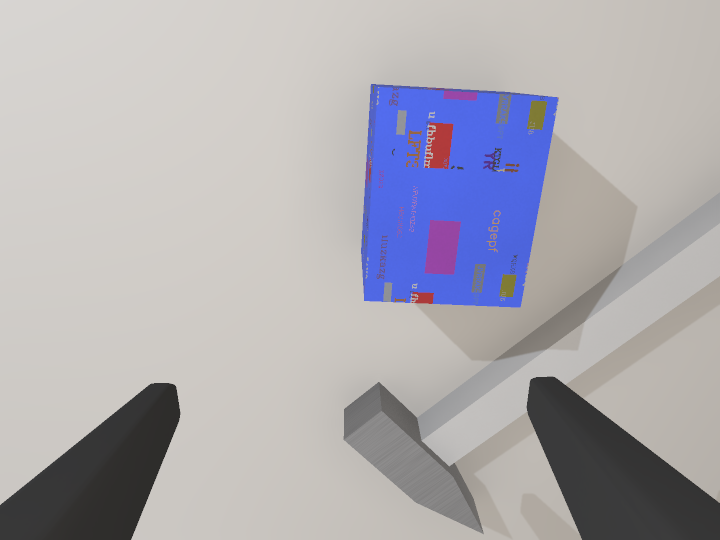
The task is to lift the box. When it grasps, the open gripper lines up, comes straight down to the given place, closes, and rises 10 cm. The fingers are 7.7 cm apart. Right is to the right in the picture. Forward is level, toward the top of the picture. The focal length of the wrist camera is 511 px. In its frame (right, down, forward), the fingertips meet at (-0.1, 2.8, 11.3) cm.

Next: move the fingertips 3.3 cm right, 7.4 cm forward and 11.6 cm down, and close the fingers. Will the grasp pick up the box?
No.

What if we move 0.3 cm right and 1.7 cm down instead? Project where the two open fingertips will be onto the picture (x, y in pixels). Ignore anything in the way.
(211, 359) and (517, 354)

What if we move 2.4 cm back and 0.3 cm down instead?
(195, 477) and (512, 471)

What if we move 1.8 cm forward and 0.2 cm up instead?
(164, 333) and (541, 327)

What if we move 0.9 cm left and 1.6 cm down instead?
(161, 362) and (470, 357)
